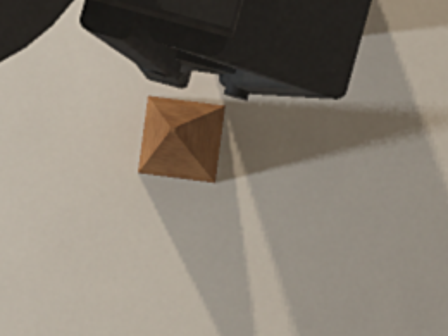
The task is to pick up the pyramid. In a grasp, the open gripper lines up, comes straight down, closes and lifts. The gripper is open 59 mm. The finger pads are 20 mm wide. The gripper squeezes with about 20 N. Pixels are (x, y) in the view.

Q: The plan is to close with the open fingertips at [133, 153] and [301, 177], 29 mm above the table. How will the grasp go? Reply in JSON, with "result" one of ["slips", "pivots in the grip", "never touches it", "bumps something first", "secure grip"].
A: {"result": "secure grip"}
